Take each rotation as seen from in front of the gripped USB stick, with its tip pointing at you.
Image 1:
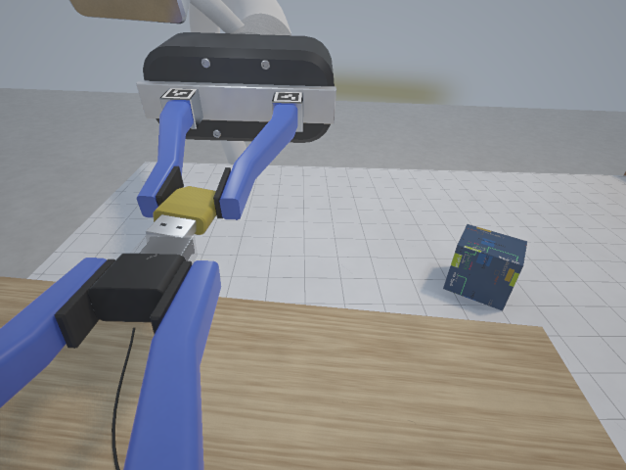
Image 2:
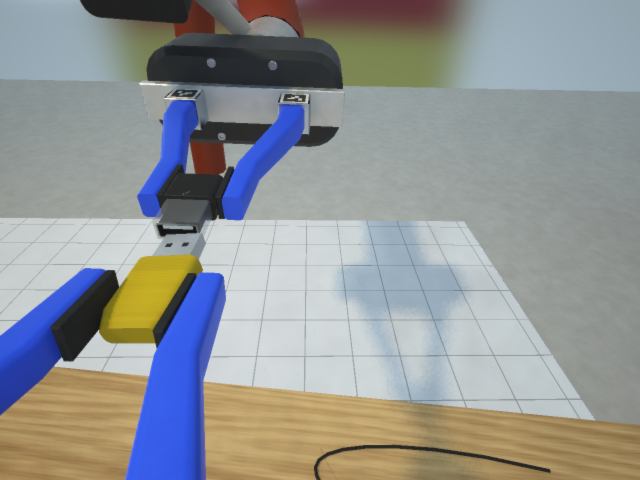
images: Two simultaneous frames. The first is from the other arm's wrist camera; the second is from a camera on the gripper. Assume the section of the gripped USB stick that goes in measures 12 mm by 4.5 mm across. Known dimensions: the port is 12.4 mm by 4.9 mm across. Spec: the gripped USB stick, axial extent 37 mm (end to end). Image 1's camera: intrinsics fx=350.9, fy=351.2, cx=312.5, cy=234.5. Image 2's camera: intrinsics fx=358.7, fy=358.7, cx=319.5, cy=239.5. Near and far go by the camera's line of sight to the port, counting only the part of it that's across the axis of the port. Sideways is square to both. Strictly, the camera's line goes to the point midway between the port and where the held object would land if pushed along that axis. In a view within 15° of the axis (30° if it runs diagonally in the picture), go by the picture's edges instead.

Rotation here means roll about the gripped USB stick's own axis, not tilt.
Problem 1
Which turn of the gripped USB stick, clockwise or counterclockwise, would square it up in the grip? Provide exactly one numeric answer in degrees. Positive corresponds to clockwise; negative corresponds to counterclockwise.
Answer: -8
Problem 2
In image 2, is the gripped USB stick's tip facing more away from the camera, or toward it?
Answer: away
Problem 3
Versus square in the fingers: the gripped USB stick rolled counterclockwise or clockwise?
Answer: clockwise
